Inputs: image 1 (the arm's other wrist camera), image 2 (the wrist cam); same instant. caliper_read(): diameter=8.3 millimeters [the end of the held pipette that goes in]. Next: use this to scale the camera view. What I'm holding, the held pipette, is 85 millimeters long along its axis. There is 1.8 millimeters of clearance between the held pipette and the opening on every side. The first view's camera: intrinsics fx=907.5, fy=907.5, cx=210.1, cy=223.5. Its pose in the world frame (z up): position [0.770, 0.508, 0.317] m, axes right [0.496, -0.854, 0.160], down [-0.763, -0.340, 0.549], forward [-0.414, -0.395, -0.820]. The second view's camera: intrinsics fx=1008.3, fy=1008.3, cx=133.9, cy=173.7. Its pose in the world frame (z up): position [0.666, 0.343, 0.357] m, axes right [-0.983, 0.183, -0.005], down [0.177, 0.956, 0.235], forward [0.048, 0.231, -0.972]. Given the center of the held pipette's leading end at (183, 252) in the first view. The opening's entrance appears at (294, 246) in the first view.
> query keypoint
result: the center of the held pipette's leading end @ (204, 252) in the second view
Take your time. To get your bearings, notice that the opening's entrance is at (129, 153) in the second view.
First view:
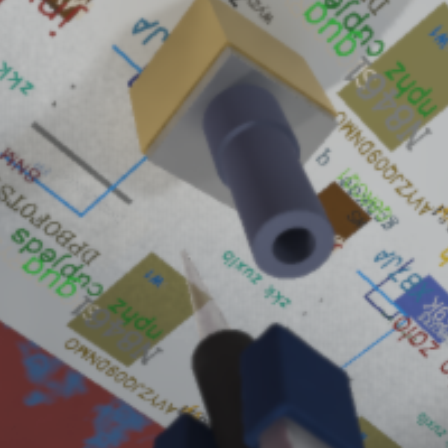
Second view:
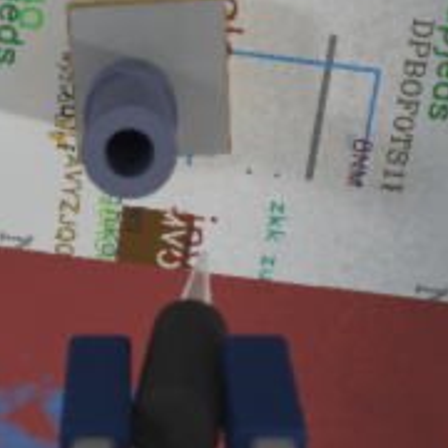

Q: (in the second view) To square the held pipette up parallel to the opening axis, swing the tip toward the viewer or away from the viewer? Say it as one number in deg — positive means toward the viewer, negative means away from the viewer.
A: -1
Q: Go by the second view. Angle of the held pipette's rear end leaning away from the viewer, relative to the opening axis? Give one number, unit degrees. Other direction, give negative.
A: 1
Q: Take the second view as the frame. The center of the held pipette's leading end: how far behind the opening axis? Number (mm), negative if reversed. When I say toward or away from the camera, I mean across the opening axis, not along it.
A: 25.5
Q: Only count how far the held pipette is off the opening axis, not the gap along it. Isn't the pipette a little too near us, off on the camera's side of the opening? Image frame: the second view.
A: No
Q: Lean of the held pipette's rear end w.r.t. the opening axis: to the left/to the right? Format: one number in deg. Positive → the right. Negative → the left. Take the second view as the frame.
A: -7
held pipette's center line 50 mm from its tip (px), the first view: (228, 366)
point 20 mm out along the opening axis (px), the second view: (128, 173)
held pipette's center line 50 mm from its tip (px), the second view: (188, 341)
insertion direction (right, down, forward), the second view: [0.00, -0.24, 0.97]
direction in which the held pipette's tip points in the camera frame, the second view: [0.12, -0.26, 0.96]
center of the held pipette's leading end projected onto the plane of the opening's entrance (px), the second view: (203, 250)
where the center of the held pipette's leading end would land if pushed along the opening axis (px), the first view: (183, 250)
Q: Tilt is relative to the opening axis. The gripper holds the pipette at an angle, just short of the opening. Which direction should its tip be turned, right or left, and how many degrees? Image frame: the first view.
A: Right, 5 degrees
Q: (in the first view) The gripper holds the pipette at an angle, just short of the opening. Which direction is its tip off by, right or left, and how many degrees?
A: Left, 5 degrees
